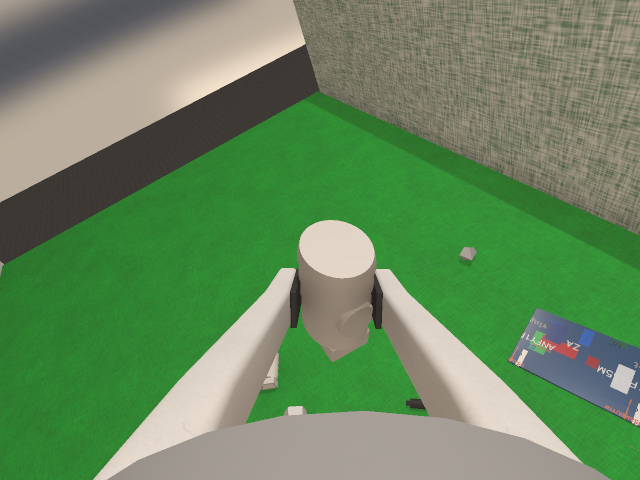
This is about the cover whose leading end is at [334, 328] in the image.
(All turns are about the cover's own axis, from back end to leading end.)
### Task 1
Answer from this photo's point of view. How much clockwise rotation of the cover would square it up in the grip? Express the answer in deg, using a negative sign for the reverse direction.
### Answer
32
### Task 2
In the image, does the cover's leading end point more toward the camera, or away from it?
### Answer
away
